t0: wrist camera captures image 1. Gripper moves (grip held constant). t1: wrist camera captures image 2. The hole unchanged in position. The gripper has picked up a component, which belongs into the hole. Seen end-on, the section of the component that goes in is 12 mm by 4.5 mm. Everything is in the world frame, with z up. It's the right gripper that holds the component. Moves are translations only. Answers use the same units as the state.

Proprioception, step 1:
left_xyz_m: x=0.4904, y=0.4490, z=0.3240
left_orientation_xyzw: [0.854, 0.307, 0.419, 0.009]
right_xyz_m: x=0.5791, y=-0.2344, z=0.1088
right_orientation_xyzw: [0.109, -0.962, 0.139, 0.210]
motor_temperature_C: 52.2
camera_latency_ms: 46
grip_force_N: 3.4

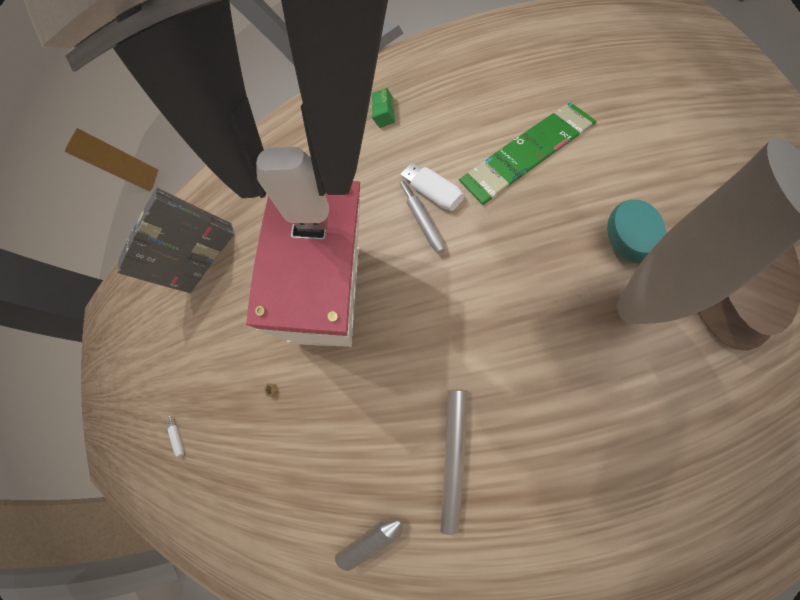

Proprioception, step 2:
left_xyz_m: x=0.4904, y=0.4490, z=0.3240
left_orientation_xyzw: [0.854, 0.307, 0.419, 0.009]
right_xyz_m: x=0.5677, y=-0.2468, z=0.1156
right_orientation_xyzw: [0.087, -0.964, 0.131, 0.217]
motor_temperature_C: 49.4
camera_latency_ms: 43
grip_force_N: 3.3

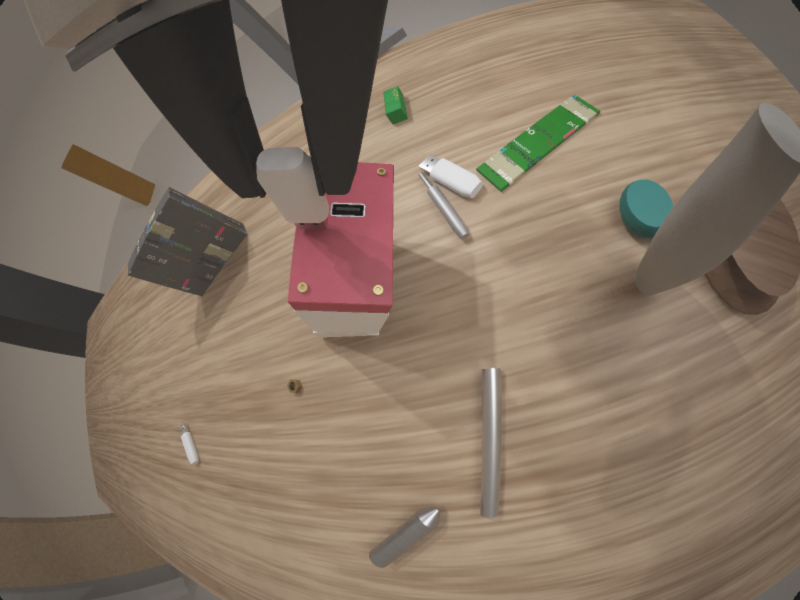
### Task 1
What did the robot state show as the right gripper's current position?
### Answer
x=0.5677, y=-0.2468, z=0.1156
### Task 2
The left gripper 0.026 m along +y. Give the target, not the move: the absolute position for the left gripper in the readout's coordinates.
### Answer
x=0.4904, y=0.4750, z=0.3240
